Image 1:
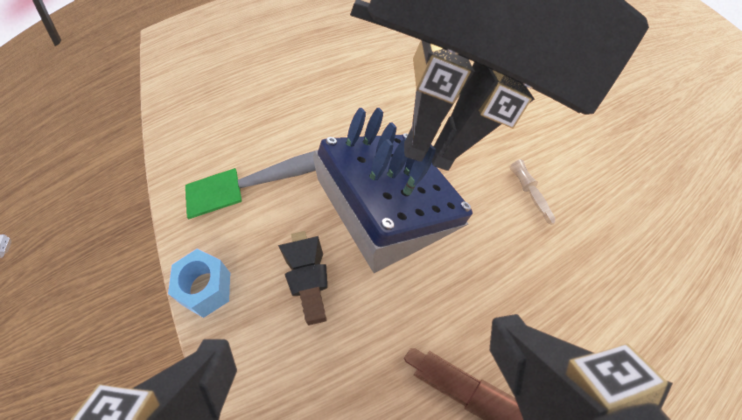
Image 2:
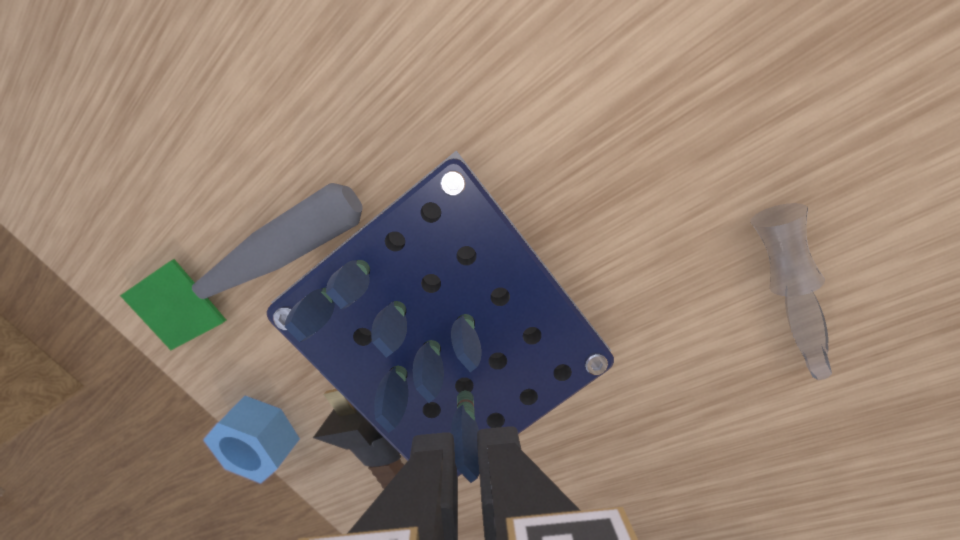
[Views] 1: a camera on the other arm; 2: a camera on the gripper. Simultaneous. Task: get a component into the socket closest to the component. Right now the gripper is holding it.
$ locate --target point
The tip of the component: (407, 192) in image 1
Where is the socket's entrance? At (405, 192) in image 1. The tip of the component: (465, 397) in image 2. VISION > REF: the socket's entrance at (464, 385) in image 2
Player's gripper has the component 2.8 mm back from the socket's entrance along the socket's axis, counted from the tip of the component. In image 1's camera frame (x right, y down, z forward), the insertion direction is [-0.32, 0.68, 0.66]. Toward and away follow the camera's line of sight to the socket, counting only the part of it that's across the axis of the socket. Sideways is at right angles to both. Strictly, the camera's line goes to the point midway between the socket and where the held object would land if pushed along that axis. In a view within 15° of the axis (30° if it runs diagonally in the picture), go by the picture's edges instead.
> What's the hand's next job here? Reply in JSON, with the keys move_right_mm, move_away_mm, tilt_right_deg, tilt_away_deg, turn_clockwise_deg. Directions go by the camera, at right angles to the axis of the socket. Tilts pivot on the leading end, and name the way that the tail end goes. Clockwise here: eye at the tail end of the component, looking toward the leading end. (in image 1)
{"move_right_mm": -0.7, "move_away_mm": 2.2, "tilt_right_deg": 0, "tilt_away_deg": 0, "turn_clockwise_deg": 0}
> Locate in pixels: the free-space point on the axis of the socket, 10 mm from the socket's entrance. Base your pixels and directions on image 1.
(411, 180)
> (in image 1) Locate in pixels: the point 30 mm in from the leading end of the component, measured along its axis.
(429, 150)
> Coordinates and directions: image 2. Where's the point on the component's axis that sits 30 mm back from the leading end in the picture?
(467, 465)
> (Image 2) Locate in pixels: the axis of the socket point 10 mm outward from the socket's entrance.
(464, 403)
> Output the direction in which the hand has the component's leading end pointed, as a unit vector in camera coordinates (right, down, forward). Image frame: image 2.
[-0.05, -0.25, 0.97]
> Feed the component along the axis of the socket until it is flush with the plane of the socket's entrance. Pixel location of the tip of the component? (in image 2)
(465, 392)
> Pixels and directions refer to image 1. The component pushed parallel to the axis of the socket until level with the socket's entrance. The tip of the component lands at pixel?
(405, 195)
